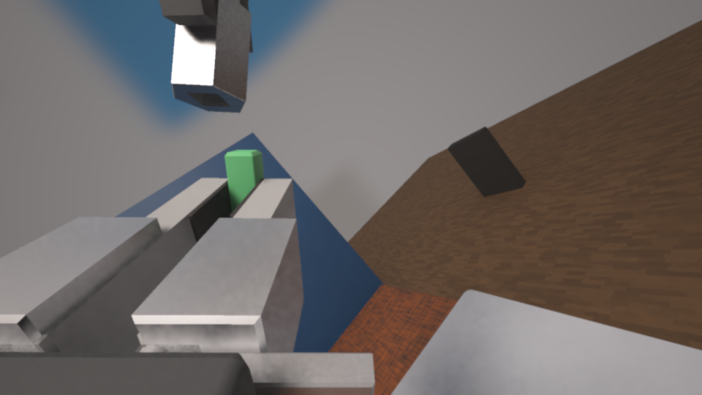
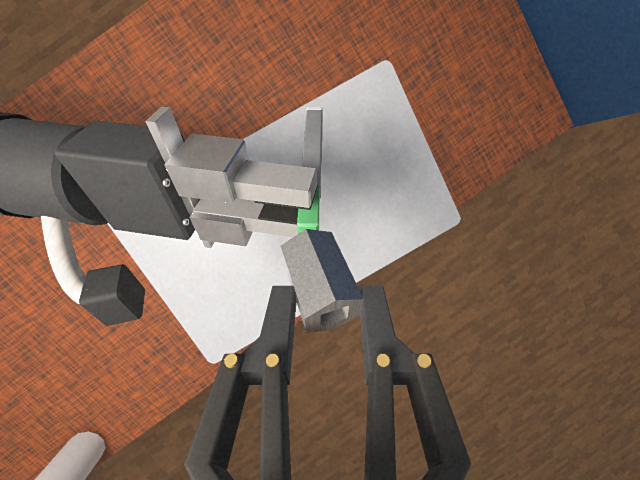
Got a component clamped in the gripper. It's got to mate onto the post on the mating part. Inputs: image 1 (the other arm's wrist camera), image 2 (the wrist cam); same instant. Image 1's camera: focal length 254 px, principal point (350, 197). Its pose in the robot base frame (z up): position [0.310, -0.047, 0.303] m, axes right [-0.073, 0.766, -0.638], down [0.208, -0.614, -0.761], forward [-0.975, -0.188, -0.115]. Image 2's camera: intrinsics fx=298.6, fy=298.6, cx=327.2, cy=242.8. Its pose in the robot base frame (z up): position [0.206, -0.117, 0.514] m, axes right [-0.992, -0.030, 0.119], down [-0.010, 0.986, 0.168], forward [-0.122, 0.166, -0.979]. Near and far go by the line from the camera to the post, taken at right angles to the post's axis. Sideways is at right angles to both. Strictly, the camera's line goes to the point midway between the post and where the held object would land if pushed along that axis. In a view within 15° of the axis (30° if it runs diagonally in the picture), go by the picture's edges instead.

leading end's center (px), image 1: (210, 100)
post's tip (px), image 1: (243, 151)
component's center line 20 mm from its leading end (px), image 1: (213, 56)
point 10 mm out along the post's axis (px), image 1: (241, 128)
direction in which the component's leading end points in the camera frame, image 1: [-0.04, 1.00, -0.07]
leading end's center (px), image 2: (307, 247)
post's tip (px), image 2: (308, 232)
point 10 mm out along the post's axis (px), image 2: (307, 245)
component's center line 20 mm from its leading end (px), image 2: (319, 278)
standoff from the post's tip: 22 mm
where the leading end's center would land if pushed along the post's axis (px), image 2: (308, 217)
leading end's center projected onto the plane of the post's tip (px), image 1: (217, 150)
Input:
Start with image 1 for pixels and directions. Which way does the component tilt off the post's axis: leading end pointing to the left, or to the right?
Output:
left
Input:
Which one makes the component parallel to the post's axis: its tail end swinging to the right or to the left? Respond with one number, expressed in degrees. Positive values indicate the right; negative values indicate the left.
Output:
-10
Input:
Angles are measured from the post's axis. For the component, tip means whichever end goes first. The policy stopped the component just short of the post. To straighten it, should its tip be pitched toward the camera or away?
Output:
Its tip should be pitched away from the camera.
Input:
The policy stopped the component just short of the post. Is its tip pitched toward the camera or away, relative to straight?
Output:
Its tip is pitched toward the camera.
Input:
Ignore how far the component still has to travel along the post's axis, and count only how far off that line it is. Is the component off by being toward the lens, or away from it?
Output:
Away from the lens, 6 mm.
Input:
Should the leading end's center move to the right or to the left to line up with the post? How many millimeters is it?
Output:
right, 11 mm
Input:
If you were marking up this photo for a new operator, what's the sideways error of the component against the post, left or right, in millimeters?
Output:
Left, 11 mm
